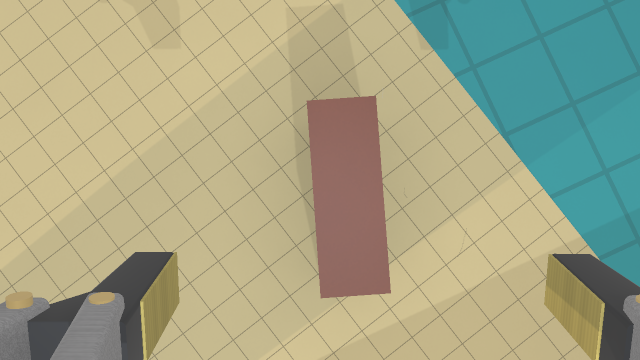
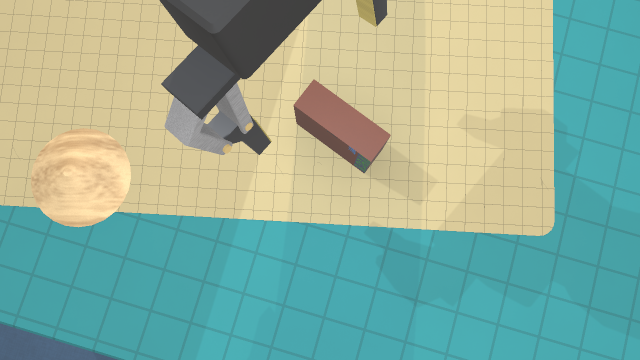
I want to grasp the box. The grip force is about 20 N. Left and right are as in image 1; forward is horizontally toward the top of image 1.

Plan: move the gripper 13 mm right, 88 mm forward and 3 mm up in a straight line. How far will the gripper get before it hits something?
All the way
